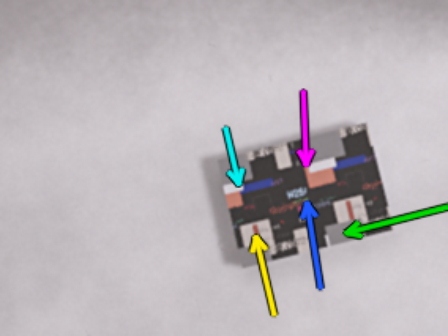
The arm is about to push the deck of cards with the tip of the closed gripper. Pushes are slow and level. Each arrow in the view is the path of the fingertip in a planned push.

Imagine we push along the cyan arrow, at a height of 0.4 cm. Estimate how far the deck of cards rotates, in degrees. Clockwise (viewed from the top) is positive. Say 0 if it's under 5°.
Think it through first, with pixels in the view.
The push goes from [225, 128] to [238, 183].
In the view, it goes mostly down.
The center of mass is at [306, 195].
The push's line passes left of the center of mass.
Pushing down, left of the center of mass, turns it counterclockwise.
Answer: -15
